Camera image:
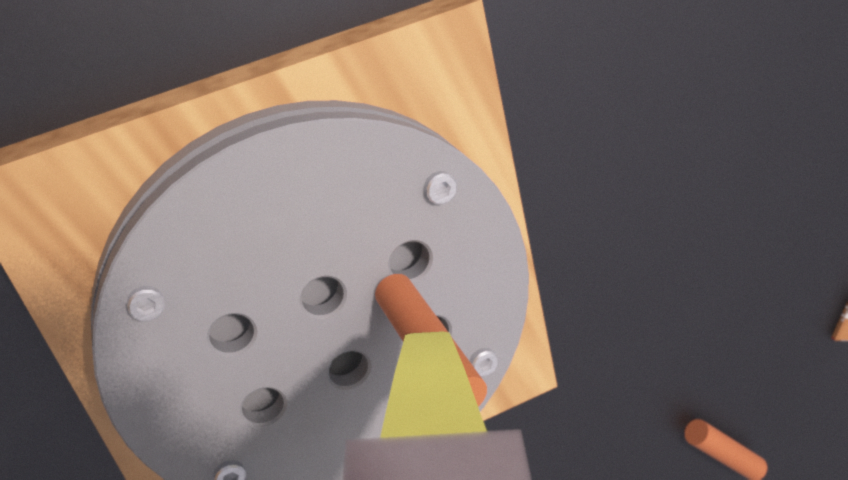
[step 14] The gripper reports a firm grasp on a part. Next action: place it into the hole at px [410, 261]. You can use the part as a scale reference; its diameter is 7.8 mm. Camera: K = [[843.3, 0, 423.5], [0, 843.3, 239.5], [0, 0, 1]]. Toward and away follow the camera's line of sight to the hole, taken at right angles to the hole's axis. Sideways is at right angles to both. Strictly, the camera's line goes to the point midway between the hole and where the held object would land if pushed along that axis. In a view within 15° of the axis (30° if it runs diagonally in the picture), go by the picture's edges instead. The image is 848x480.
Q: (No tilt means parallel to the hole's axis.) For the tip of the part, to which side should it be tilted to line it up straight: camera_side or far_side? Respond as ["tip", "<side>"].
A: ["tip", "far_side"]
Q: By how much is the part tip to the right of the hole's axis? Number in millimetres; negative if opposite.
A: -6.1
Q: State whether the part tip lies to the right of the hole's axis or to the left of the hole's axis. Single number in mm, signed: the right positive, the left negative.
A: -6.1
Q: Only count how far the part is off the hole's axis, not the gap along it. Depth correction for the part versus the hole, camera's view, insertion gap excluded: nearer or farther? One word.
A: nearer
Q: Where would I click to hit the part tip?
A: [393, 290]
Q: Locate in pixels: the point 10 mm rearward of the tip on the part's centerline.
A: [412, 318]
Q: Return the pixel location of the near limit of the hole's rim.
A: [400, 247]
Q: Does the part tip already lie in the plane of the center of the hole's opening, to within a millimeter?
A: yes
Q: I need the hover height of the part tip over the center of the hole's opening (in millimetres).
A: 0.5
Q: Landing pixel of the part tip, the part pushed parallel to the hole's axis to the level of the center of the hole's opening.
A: [392, 289]
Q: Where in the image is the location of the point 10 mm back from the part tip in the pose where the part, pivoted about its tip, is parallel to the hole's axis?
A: [411, 315]
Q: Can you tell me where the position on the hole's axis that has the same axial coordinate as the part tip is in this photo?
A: [411, 262]
